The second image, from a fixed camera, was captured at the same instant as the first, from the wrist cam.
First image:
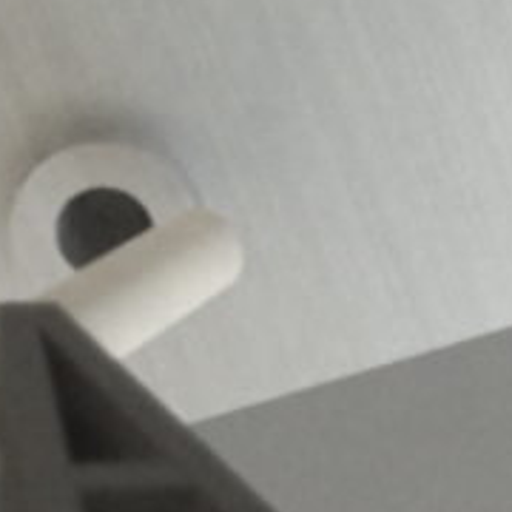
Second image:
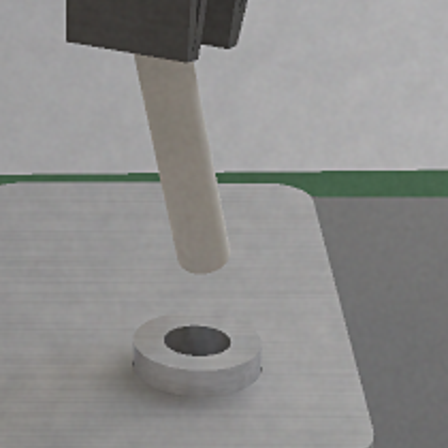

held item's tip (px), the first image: [202, 249]
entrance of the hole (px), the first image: [105, 234]
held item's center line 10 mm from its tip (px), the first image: [147, 284]
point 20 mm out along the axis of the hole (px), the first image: [78, 323]
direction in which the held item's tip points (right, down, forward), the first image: [0.54, -0.22, 0.81]
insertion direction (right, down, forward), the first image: [0.17, -0.30, 0.94]
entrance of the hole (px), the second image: [197, 340]
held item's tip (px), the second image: [203, 254]
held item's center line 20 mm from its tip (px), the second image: [183, 153]
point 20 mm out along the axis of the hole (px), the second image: [201, 208]
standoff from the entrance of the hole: 8.6 mm
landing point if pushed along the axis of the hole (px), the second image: [202, 310]
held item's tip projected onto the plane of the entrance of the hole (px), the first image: [208, 214]
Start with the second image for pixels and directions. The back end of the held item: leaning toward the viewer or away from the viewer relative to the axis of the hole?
toward
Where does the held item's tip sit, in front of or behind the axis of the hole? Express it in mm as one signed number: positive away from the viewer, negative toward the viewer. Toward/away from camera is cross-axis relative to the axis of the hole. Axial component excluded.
9.6
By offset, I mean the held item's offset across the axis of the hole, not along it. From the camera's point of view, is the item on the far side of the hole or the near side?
The far side
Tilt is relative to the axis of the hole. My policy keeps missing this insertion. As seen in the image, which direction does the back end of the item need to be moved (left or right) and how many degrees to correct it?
Right, 9 degrees
